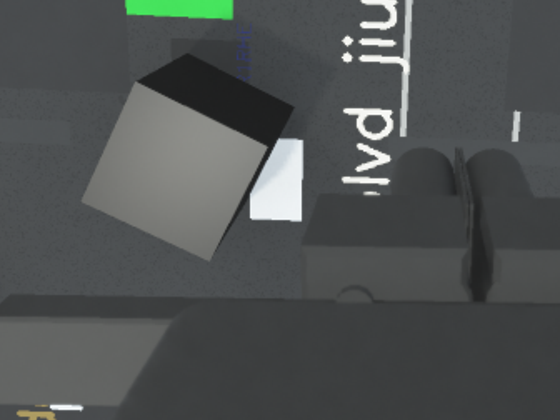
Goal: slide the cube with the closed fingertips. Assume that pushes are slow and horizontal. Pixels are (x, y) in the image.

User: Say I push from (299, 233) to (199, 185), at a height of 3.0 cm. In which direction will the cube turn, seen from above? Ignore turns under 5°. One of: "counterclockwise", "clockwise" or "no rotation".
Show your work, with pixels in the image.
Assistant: In the image, it goes mostly left.
The center of mass is at (197, 150). Projected to the push's height, it's at (194, 153).
The push's line passes below the center of mass.
Pushing left, below the center of mass, turns it clockwise.
Answer: clockwise
